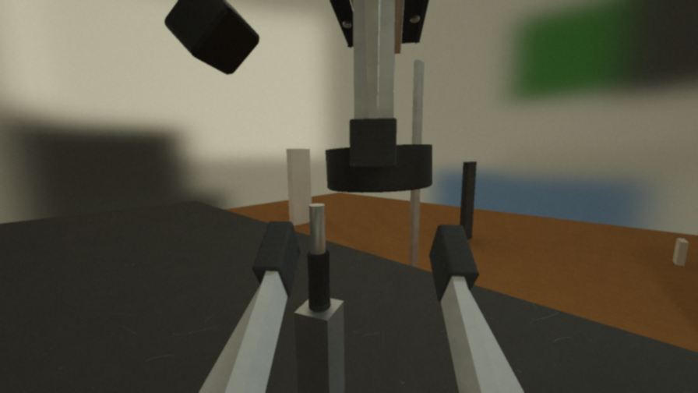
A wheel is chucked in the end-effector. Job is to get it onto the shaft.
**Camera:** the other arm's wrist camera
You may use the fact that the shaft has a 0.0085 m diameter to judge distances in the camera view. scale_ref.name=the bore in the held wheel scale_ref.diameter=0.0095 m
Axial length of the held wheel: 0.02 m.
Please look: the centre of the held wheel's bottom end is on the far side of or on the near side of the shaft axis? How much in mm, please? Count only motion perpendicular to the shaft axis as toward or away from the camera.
Can't tell exactly from this view: somewhere between 7.0 mm to the near side and 4.0 mm to the far side. A closer look or another angle would help.

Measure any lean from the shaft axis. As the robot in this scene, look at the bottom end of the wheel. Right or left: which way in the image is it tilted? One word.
right

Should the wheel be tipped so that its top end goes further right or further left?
right

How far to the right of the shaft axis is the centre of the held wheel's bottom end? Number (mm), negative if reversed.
33.5

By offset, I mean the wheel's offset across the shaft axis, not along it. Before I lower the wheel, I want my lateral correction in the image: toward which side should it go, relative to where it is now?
The left.

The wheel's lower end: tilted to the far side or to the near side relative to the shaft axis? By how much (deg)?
near side, 1 degree

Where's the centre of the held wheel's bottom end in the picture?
[378, 186]

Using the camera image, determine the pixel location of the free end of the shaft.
[316, 204]

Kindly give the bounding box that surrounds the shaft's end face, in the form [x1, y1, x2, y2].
[309, 203, 324, 206]

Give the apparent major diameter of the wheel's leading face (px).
105 px

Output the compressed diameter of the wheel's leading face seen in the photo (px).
11 px

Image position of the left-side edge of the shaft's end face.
[309, 205]

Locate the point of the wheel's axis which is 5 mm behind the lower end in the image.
[378, 176]

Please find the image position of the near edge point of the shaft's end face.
[315, 206]

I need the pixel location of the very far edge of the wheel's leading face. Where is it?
[373, 182]

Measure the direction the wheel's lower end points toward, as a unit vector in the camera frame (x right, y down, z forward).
[0.04, 0.99, 0.14]

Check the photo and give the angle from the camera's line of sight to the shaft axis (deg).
80 degrees

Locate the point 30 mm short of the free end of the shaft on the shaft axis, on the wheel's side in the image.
[315, 148]

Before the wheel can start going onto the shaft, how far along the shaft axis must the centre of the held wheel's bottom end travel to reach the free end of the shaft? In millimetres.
9.9 mm

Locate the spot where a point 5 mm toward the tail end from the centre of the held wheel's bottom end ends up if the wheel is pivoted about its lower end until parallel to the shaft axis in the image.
[379, 176]

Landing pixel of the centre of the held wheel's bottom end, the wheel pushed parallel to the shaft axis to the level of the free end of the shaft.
[378, 204]

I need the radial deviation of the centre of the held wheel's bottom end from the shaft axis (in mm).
33.5 mm
